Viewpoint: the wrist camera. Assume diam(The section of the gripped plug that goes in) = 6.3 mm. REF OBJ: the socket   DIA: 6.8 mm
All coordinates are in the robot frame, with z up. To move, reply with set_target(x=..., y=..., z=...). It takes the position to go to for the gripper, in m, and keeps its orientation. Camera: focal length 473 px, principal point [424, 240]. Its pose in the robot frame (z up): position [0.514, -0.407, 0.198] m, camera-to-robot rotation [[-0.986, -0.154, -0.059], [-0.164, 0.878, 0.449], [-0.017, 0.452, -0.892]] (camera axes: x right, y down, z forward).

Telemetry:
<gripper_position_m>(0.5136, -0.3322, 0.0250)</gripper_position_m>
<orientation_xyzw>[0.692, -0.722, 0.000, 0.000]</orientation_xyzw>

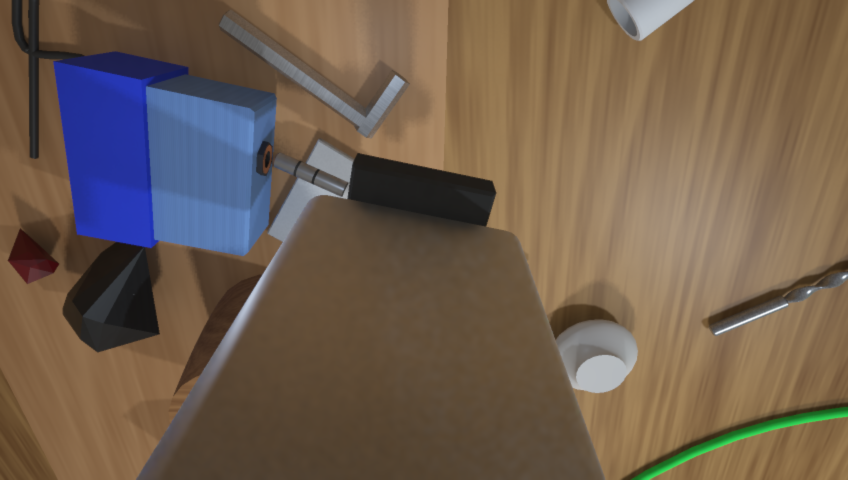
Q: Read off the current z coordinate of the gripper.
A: 0.0250 m
